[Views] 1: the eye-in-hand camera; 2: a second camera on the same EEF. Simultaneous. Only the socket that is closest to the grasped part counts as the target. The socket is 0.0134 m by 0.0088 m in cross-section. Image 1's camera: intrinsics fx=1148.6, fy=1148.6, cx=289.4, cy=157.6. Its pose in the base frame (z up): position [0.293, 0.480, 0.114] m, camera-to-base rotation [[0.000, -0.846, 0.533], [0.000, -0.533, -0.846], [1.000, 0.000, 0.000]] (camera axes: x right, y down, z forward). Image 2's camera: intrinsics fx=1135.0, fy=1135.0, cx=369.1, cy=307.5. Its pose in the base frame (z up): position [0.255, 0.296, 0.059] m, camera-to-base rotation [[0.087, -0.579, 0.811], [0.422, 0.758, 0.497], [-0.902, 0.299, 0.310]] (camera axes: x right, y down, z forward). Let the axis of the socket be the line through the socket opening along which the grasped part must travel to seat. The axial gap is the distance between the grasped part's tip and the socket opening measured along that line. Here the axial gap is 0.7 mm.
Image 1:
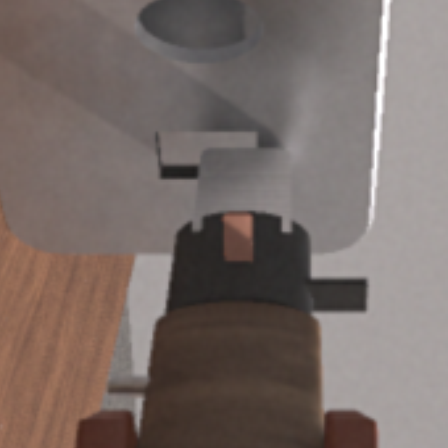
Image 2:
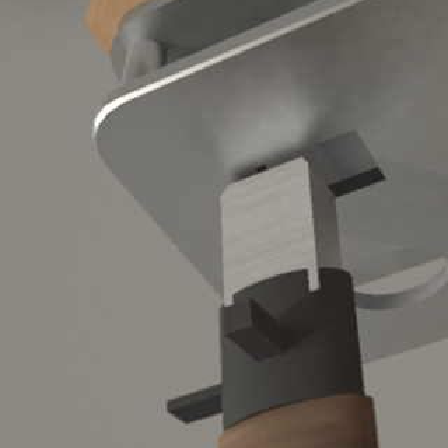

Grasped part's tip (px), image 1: [247, 166]
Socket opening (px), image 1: [207, 155]
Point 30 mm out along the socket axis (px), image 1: [193, 334]
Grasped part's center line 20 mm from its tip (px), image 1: [241, 258]
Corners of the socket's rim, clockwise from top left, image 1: [154, 131], [256, 131], [258, 179], [160, 179]
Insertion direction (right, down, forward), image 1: [0.00, -0.69, 0.73]
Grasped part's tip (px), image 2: [277, 184]
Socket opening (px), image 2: [321, 173]
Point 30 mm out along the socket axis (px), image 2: [319, 367]
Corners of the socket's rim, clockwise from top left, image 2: [254, 168], [355, 129], [386, 179], [289, 215]
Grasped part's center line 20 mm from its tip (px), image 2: [287, 324]
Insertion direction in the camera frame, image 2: [-0.02, -0.75, 0.66]
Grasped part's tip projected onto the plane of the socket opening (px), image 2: [277, 181]
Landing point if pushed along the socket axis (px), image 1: [247, 163]
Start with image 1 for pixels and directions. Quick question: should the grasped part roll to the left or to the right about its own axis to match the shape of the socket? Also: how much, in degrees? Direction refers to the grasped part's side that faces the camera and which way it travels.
0.0°
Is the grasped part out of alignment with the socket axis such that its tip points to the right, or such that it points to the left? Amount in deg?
0.9° right
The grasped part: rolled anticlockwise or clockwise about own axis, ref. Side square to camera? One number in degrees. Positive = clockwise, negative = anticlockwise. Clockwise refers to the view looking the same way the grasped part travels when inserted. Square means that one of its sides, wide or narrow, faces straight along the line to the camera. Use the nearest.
-4.0
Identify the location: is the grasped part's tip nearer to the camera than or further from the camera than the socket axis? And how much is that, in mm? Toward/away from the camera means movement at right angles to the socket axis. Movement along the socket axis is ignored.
1 mm further
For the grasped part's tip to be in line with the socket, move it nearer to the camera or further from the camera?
Nearer
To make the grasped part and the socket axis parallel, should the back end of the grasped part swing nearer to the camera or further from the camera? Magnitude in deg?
10.1° further
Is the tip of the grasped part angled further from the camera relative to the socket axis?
Yes
